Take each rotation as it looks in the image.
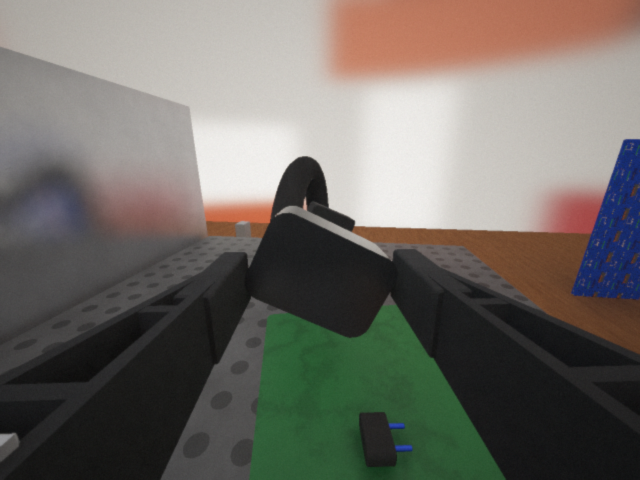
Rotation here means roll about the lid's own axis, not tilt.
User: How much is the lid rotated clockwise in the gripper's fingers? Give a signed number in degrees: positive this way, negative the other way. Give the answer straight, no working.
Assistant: 27

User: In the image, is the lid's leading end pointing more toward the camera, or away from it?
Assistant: away

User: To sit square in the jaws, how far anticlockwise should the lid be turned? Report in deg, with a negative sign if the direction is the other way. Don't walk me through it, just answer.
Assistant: 27
